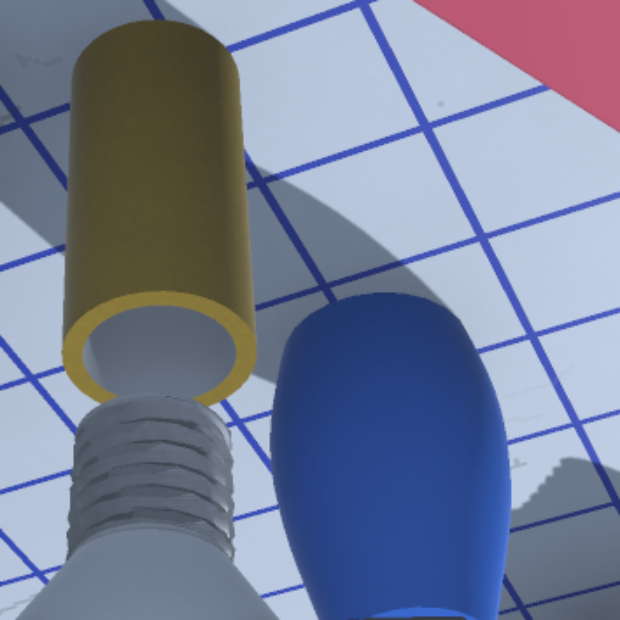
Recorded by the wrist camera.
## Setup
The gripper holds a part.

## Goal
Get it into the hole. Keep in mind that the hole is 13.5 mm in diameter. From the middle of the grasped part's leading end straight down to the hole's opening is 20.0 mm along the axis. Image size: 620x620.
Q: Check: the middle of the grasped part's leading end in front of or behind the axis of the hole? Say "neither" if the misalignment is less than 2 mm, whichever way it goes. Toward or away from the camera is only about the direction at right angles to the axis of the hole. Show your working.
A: Leading end at [153, 437], hole at [159, 355]
Gap along the axis ≈ 20.0 mm
Pushed straight in, it lands at [150, 238]
Its miss has a component of 117.0 px toward the viewer
Scale that way ≈ 7.76 px/mm
Offset = 117.0 / 7.76 = 15.1 mm
Answer: In front
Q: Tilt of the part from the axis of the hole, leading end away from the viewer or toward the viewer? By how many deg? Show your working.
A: Leading end at [153, 437]
10 mm back along its center line: [150, 553]
If it were straight, that would be at [154, 553]
The difference has a component of 0.1 px toward the viewer
At about 8.03 px/mm, that's 0.1 / 8.03 = 0.0 mm
Its tail end leans asin(0.0 / 10) = 0° that way
Answer: 0°
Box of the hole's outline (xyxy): [82, 305, 236, 403]
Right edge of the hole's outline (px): [236, 354]
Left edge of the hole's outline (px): [82, 356]
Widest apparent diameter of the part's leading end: 155 px
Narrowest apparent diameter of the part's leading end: 94 px
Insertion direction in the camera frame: [-0.02, -0.69, 0.73]
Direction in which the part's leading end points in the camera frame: [0.01, -0.69, 0.73]
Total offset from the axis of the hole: 15.1 mm
